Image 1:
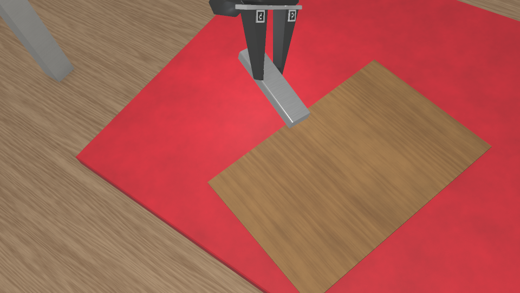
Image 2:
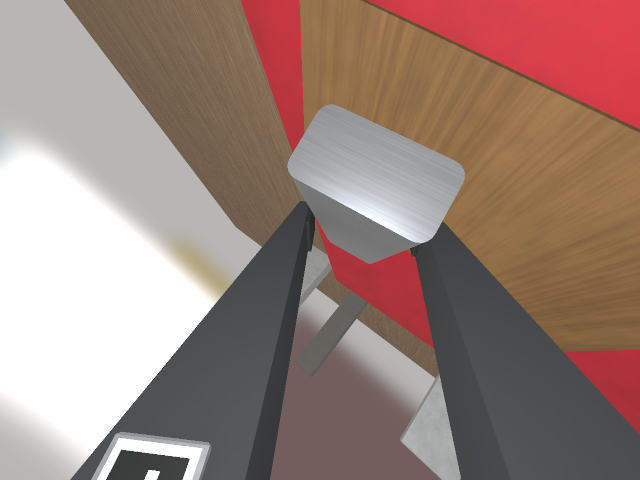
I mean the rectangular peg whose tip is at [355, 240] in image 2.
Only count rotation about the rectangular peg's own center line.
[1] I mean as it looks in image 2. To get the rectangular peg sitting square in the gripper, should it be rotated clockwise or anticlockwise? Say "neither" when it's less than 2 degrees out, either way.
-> Anticlockwise
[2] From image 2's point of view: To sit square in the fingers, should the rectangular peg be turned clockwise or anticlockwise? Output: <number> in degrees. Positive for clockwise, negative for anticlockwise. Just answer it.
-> -27
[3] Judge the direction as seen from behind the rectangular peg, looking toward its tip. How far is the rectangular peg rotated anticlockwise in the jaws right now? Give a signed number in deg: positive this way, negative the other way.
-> -27
